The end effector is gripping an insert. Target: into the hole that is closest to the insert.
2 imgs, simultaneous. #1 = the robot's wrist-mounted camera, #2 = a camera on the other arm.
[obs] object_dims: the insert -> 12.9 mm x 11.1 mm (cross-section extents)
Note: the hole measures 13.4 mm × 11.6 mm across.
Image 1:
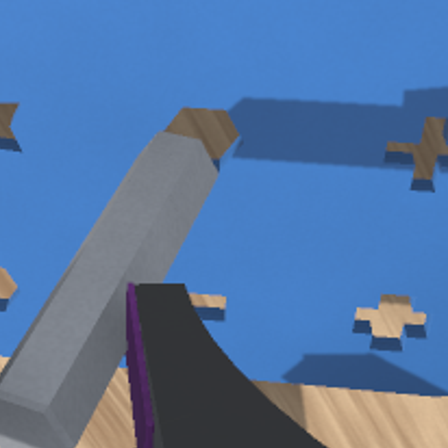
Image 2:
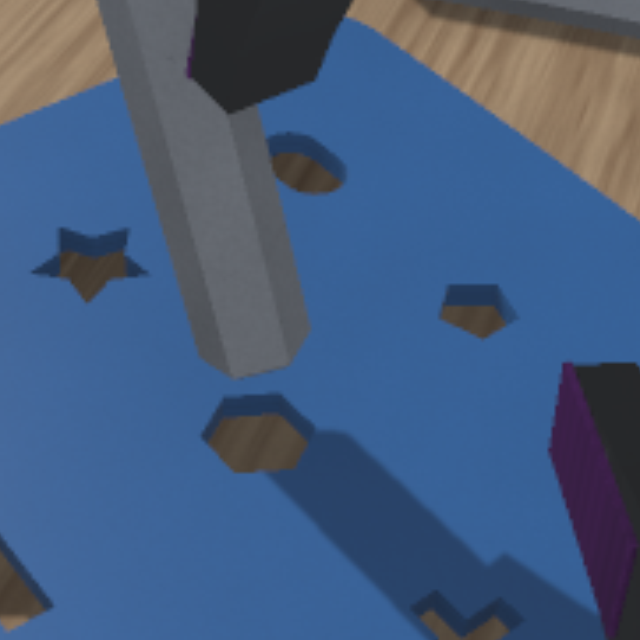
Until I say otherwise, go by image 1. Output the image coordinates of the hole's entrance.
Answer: x=201, y=139

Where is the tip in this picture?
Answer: x=179, y=162

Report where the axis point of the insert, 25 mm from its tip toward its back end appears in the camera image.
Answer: x=119, y=265

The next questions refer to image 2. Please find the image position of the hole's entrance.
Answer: x=258, y=432

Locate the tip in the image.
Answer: x=256, y=348

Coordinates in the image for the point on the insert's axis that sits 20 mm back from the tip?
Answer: x=216, y=195

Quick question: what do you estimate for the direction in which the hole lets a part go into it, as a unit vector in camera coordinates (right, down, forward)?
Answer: [0.00, 0.76, 0.65]

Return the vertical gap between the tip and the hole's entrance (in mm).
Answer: 10

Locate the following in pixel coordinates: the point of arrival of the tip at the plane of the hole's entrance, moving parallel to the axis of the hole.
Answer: x=253, y=408

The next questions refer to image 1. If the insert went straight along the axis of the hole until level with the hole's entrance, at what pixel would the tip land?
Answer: x=181, y=129

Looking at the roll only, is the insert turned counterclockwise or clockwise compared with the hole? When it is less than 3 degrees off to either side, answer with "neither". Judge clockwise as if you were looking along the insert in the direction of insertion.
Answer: neither

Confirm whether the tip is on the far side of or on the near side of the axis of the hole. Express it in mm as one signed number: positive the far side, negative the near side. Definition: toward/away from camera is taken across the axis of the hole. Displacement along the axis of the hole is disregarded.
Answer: -2

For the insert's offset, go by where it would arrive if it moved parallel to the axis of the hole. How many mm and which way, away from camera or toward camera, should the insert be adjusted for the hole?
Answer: 2 mm away from the camera.

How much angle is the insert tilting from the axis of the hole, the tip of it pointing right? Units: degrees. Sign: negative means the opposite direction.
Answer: +17

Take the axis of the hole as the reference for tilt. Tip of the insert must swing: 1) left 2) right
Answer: 1

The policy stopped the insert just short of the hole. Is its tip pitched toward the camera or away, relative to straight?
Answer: Its tip is pitched toward the camera.

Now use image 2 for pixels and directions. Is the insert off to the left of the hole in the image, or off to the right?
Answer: It's off to the left.
